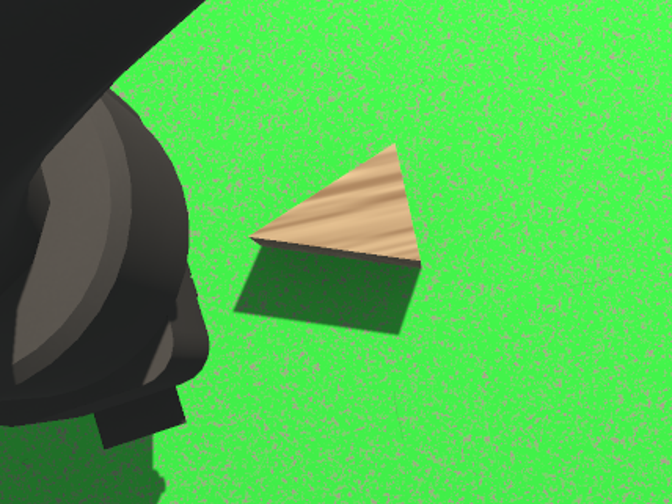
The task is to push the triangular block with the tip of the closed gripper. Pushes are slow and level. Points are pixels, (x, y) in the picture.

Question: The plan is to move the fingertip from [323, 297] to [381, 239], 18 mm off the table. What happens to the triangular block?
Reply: It slides, and turns counterclockwise by about 20° (seen from above).
